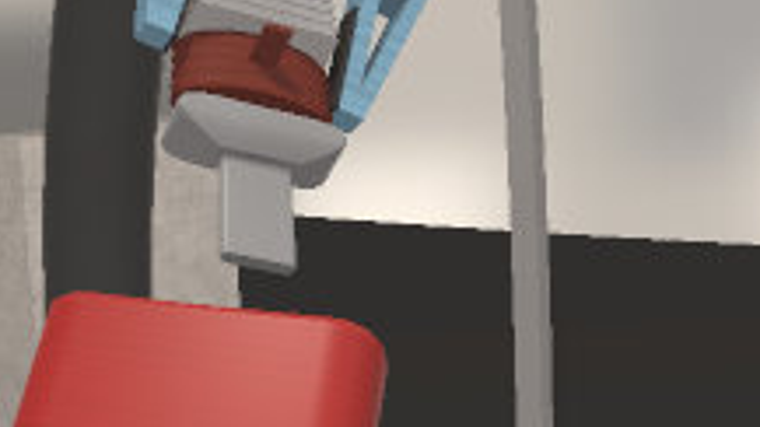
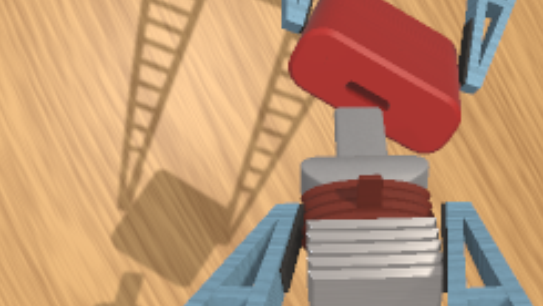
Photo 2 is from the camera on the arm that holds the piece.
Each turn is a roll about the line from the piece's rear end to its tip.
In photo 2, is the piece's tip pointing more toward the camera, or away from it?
away
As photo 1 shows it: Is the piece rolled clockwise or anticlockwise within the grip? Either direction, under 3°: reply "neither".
anticlockwise
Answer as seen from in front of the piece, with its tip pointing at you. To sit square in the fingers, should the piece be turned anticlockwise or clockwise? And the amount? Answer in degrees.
clockwise, 7°
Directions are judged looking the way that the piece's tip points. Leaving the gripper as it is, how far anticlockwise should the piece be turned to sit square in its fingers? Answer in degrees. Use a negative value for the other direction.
7
